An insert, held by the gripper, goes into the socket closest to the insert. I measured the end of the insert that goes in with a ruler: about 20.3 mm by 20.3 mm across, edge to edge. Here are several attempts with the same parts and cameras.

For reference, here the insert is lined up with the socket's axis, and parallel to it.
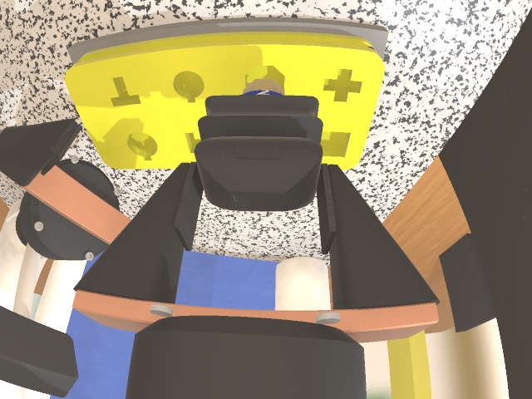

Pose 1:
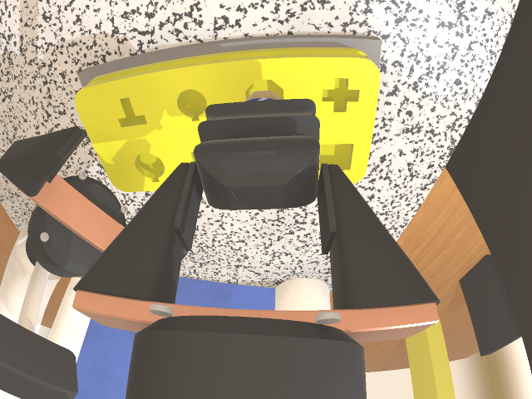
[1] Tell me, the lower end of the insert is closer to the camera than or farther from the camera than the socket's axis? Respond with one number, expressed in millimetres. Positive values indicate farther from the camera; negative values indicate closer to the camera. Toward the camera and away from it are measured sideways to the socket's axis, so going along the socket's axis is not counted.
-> -0.2

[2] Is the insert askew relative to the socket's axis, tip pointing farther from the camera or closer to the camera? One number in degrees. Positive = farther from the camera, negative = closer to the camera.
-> 0.3
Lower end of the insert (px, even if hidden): (264, 104)
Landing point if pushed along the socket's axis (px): (265, 97)
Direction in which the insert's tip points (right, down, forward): [0.03, -0.70, 0.71]

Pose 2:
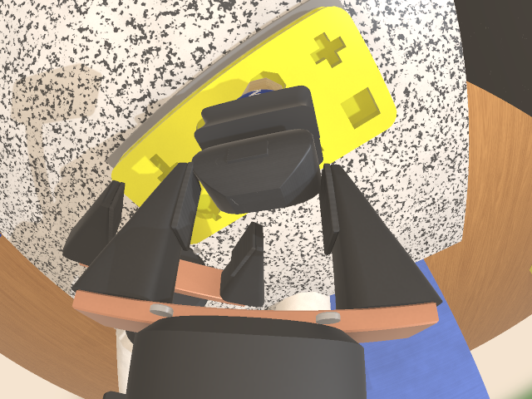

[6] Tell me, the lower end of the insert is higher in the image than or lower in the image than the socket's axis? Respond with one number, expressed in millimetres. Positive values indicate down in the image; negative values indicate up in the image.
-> -4.1

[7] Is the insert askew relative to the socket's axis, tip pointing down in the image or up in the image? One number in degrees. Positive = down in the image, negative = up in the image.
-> -15.2
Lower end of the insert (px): (264, 91)
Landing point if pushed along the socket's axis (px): (261, 82)
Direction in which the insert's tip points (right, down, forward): [0.03, -0.79, 0.61]

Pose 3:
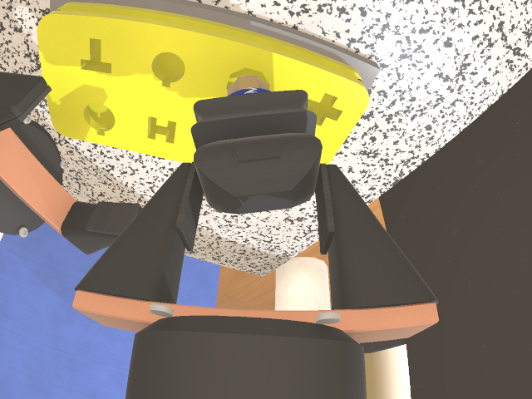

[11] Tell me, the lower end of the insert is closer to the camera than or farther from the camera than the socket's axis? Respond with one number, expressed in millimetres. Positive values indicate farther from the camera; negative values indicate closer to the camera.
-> -0.2

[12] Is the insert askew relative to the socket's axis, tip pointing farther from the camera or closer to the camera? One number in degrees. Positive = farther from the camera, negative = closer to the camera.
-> -0.6
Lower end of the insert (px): (247, 88)
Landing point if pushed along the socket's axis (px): (248, 86)
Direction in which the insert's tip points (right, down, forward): [-0.12, -0.81, 0.58]

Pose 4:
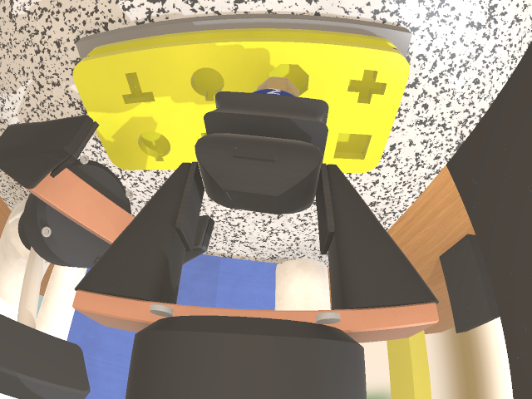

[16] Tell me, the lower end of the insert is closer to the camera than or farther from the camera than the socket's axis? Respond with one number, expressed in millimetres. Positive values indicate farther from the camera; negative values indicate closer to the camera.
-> 1.8

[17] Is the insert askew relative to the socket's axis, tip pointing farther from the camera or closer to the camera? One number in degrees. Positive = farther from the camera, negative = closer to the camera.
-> -0.9
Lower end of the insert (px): (279, 90)
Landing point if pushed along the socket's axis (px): (279, 85)
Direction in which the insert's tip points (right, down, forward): [0.17, -0.79, 0.59]

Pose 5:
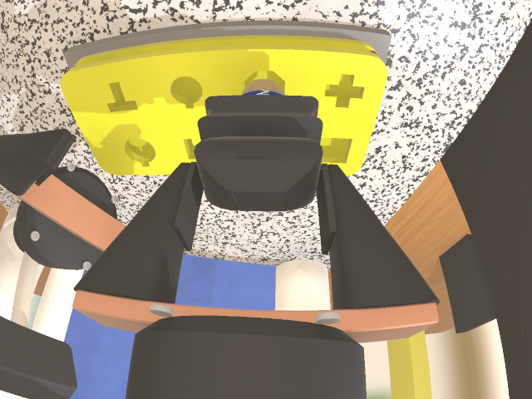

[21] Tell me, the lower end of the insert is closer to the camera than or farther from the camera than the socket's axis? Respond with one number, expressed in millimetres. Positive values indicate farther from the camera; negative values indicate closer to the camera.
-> 0.0

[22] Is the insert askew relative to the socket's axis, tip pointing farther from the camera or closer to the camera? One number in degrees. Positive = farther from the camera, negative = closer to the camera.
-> 0.2
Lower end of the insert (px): (264, 92)
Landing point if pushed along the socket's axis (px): (264, 88)
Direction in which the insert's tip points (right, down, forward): [0.03, -0.79, 0.62]

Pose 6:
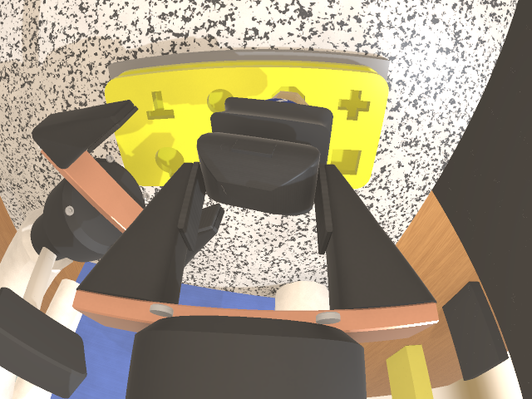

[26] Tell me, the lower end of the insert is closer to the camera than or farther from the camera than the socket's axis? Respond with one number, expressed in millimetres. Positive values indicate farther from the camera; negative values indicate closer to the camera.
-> -9.0

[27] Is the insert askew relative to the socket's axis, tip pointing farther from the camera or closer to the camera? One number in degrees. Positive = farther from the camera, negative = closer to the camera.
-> -3.3
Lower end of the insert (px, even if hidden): (290, 105)
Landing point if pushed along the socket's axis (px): (288, 88)
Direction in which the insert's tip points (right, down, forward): [0.28, -0.68, 0.68]
